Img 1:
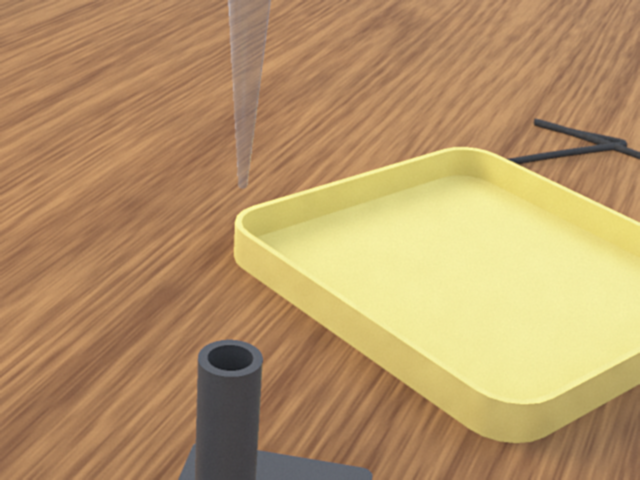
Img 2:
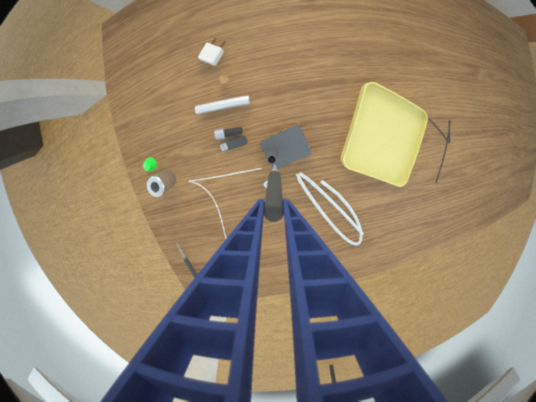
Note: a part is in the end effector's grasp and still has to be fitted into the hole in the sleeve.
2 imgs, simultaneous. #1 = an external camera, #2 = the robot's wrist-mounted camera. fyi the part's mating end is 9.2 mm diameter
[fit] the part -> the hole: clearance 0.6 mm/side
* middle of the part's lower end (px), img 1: (242, 186)
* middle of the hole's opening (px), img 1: (230, 357)
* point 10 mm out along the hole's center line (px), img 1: (231, 320)
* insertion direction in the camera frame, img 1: [-0.07, 0.88, 0.47]
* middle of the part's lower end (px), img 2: (274, 165)
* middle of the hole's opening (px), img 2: (271, 159)
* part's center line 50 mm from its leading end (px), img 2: (274, 177)
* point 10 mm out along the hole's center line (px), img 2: (271, 161)
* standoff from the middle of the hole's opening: 0.0409 m
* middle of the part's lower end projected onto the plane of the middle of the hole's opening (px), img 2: (274, 158)
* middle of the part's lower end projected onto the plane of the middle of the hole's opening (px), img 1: (235, 347)
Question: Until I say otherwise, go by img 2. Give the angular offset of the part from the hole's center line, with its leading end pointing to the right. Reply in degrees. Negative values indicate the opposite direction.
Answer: +1
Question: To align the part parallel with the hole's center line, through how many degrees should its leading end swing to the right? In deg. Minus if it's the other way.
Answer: -1
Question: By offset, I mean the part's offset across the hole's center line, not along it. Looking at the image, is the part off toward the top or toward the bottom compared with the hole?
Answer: It's off toward the top of the image.
